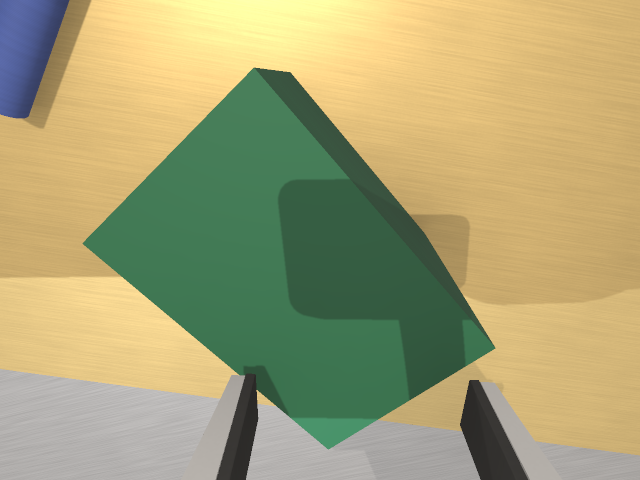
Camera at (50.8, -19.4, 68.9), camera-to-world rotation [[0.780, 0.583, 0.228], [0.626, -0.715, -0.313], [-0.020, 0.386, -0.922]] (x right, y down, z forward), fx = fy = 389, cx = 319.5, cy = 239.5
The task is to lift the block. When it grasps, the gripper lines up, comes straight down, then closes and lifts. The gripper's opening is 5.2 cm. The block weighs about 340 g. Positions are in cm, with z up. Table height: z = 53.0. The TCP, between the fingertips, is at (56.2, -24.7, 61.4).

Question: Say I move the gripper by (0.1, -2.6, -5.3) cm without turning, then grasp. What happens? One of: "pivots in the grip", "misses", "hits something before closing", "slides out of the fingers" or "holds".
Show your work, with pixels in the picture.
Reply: Open fingertips: (244, 334) and (374, 337)
Their height above the table: 3.1 cm
Way in: clear.
The fingers overlap it by 4.7 cm from their tips.
They meet a corner or a slope.
That's too steep for friction to hold.
Answer: slides out of the fingers

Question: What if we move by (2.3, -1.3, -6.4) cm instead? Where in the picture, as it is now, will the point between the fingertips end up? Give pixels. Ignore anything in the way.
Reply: (369, 328)

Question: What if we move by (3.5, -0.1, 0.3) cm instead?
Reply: (458, 475)

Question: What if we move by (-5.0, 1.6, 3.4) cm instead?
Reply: (170, 338)

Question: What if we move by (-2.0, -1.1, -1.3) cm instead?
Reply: (278, 351)

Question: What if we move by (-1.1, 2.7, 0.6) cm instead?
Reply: (409, 321)

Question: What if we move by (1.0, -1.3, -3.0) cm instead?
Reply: (351, 367)

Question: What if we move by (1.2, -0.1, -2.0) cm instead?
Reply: (384, 369)
